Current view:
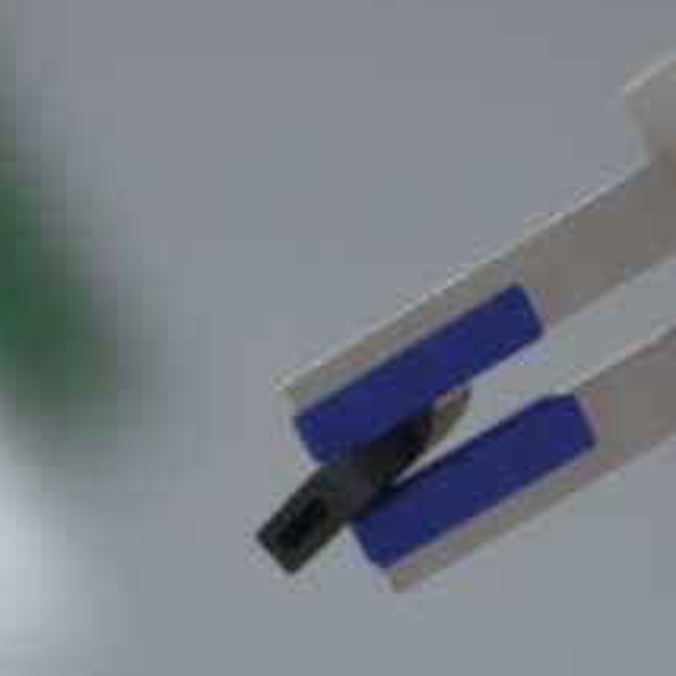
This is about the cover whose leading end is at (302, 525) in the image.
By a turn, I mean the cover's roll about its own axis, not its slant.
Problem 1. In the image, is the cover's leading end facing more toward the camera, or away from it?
toward
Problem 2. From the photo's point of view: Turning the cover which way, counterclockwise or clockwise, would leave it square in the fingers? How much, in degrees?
clockwise, 16.0 degrees
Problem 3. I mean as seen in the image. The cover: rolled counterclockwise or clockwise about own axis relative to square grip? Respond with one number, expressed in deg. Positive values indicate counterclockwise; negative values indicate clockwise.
16.0
